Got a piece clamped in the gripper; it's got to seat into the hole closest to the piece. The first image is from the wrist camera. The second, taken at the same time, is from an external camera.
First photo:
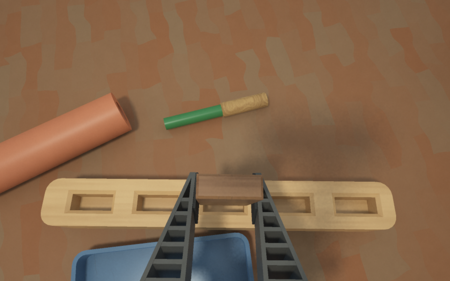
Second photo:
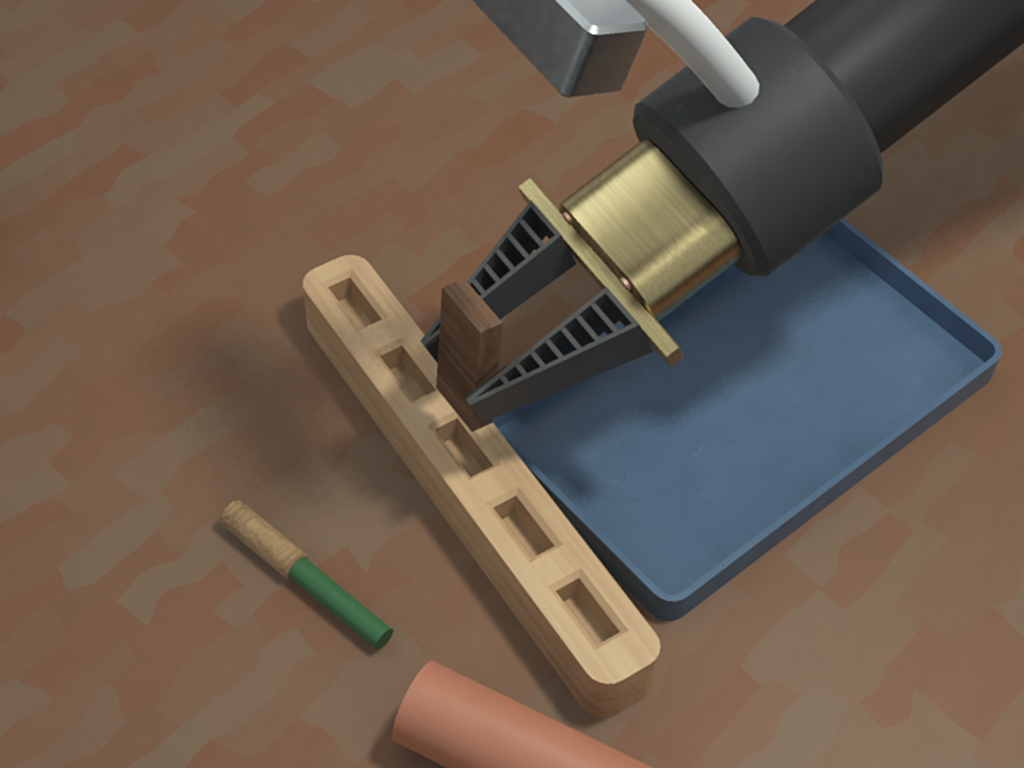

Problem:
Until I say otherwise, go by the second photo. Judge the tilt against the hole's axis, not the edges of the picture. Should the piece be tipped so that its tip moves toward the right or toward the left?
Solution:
Its tip should move toward the right.

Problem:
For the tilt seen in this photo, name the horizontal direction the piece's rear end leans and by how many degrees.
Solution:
Right, 3°

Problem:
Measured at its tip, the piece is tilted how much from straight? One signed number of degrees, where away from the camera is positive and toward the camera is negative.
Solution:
-5°

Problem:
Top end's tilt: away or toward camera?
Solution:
away
